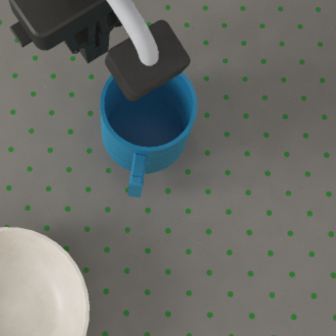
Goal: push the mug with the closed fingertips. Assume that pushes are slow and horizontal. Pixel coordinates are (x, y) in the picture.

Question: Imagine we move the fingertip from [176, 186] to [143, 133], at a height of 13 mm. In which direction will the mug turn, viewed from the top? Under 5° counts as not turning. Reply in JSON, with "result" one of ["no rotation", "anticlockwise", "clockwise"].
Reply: {"result": "no rotation"}
